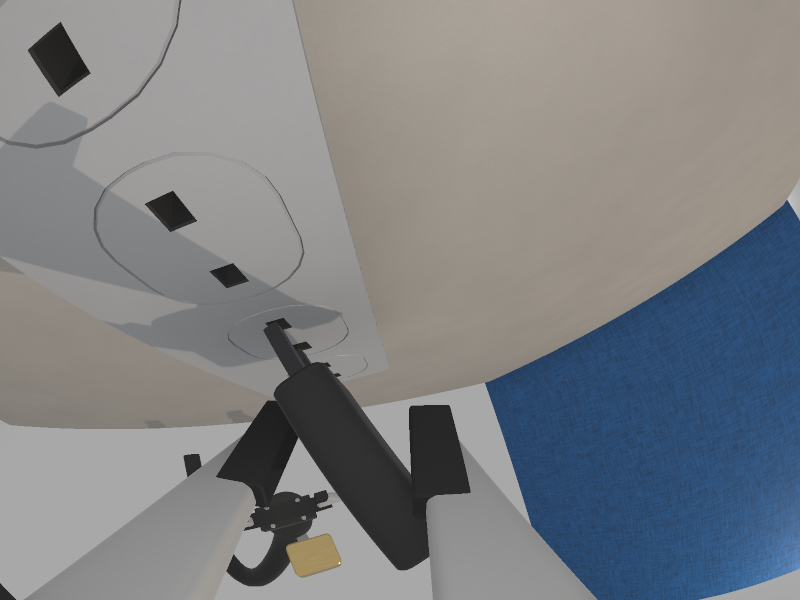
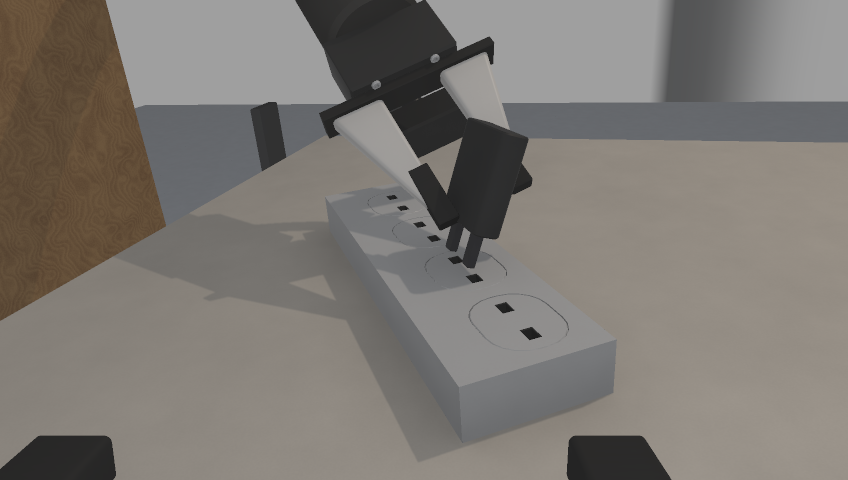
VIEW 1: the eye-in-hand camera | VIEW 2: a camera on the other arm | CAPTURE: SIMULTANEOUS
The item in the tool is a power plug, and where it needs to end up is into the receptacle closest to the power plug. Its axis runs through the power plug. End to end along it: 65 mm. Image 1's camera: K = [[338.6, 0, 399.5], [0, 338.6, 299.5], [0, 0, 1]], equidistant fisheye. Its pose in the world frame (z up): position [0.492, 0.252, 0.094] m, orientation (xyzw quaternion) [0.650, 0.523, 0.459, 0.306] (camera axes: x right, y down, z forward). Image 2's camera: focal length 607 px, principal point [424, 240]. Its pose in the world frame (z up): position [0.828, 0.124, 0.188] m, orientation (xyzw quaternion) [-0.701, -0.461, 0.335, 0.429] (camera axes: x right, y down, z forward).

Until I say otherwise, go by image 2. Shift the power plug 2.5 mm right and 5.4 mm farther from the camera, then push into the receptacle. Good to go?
Not yet. That move goes the wrong way. Tilt the power plug's rear end 18.6° left and 9.1° closer to the camera, pivoting on its tip. Shift the power plug 2.5 mm right and 5.4 mm closer to the camera. Then guide it straight in.
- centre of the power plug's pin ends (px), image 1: [286, 342]
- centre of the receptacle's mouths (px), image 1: [291, 337]
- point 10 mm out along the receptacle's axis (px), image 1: [297, 367]
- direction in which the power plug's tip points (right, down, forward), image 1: [-0.60, -0.72, 0.35]
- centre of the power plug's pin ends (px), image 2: [459, 257]
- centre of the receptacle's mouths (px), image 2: [464, 268]
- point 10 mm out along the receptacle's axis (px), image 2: [463, 250]
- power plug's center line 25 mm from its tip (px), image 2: [473, 209]
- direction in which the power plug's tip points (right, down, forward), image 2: [-0.25, 0.93, 0.27]
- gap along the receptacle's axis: 3.5 mm
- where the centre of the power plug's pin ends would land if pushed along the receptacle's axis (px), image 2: [459, 264]
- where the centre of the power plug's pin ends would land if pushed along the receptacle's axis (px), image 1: [284, 331]
